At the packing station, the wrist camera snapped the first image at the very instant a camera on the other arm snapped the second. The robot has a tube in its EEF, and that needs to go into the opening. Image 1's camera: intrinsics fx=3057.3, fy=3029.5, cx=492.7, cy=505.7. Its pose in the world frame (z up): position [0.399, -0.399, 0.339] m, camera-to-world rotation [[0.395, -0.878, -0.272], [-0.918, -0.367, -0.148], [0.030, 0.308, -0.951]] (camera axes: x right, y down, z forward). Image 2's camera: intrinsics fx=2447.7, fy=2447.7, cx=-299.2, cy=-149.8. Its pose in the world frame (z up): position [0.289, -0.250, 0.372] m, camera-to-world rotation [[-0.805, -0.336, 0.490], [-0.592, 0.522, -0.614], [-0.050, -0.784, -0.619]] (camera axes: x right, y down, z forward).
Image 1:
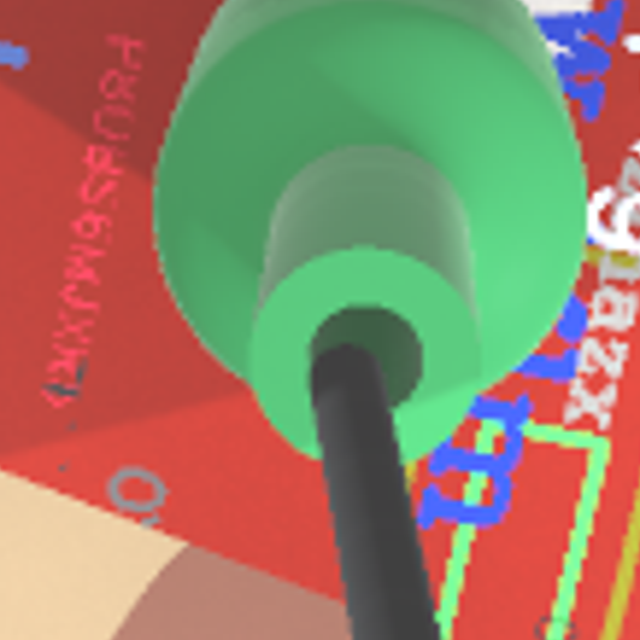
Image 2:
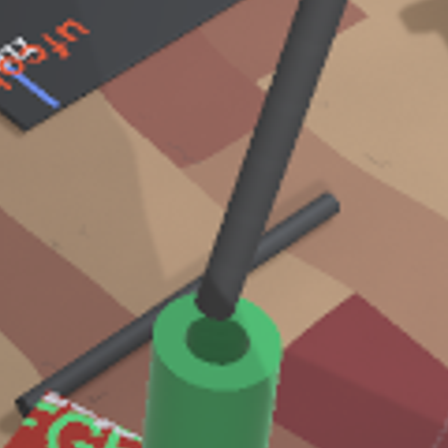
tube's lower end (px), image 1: [345, 378]
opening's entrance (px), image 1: [365, 360]
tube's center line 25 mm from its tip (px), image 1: [387, 592]
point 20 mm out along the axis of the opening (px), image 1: [361, 460]
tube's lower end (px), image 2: [214, 305]
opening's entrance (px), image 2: [217, 340]
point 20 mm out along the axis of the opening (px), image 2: [233, 209]
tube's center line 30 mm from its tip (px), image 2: [292, 88]
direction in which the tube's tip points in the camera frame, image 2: [-0.13, 0.81, 0.57]
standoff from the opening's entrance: 6.5 mm
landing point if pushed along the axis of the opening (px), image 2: [209, 346]
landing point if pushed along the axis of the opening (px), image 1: [347, 348]

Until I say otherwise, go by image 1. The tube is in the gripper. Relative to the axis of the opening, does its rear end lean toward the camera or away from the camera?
away

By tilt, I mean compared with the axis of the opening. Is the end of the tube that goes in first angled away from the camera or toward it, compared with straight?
toward

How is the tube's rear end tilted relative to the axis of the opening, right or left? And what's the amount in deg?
right, 6 degrees

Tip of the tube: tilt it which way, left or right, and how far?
6° to the right

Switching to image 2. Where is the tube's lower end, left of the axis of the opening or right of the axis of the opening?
left

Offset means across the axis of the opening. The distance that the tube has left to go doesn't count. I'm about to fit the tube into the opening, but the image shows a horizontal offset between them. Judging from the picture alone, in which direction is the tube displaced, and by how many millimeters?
Left, 0.7 mm.
